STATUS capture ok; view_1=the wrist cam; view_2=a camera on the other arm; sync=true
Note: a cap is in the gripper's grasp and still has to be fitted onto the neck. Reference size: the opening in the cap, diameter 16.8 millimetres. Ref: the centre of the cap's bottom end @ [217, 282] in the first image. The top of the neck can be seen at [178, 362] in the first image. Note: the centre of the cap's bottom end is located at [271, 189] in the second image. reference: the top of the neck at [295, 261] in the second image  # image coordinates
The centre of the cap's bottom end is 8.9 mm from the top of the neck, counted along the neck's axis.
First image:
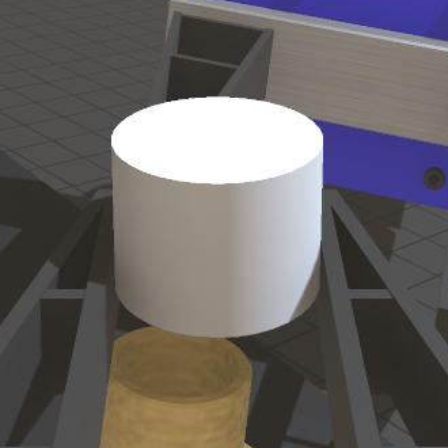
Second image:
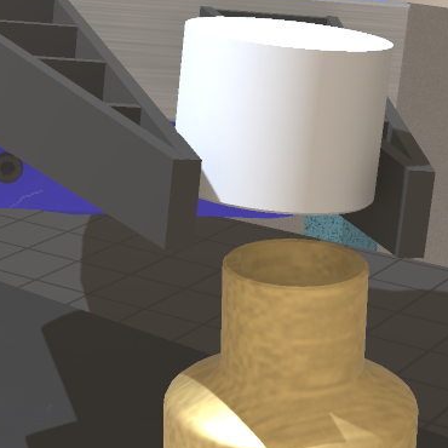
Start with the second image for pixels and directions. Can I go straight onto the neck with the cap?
No. Tilt the cap's top 5° to the left and 4° toward the viewer, pivoting on its leading end. Shift the cap 0.28 cm to the right and 0.23 cm away from the viewer. Then slide it straight on.
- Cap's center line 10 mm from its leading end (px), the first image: [217, 196]
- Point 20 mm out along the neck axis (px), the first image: [195, 187]
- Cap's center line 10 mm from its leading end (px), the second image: [282, 96]
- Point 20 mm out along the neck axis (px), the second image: [301, 82]
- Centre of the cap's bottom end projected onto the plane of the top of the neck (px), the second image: [269, 268]
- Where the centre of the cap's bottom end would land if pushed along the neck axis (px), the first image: [209, 357]
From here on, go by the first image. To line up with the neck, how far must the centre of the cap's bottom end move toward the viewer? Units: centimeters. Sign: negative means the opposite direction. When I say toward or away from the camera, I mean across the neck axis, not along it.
0.16
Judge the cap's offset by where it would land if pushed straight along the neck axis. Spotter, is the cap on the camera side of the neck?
No
